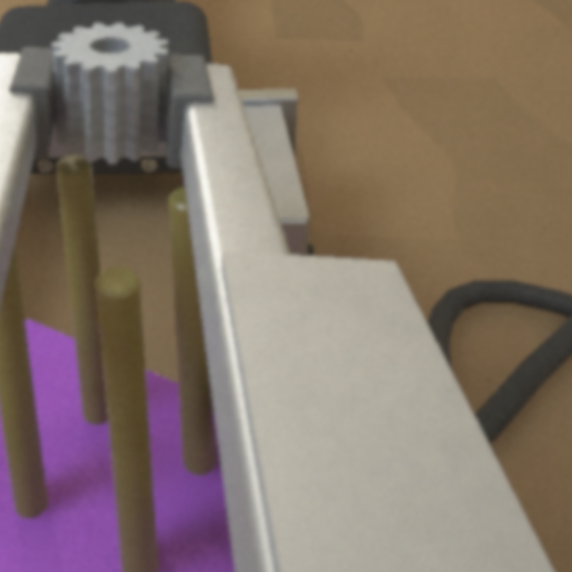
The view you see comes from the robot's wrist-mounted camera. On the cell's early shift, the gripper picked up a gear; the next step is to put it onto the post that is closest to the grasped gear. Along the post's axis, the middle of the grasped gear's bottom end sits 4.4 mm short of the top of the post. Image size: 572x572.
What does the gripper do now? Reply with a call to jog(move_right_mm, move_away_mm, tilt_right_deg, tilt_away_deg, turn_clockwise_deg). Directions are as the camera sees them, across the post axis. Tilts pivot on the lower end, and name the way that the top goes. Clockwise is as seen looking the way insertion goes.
jog(-7.9, -2.7, -3, 0, 0)

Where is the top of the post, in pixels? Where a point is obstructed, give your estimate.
(73, 163)

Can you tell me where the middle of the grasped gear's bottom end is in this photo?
(111, 133)

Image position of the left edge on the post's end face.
(59, 164)

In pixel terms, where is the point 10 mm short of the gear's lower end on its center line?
(110, 87)

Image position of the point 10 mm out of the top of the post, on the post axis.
(69, 118)

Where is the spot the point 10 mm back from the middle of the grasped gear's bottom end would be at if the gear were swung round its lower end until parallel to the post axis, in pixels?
(107, 87)

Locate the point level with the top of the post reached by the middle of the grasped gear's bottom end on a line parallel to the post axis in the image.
(112, 152)
